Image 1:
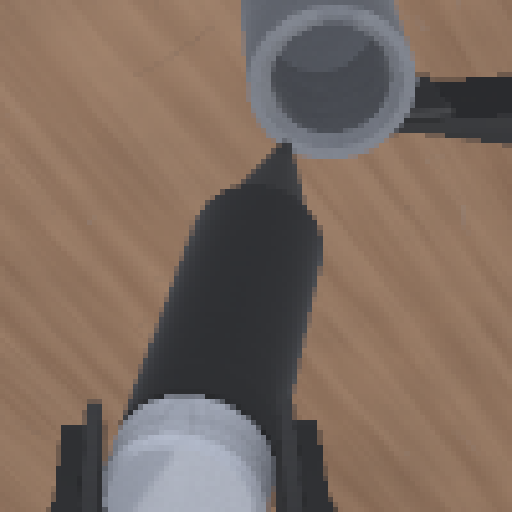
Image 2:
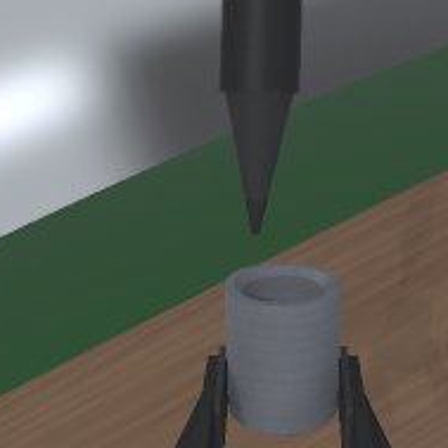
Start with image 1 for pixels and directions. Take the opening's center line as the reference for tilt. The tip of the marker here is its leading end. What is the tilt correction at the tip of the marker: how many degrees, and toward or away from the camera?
3° toward the camera
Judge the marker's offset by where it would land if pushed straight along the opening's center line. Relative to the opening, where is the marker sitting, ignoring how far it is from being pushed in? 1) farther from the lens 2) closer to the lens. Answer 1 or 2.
1
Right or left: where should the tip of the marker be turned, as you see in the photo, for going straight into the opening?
left
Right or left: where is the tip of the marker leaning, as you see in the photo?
right
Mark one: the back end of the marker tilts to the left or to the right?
left
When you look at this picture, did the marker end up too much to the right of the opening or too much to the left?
left
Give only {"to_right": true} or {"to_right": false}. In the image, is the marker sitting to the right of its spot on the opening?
{"to_right": false}
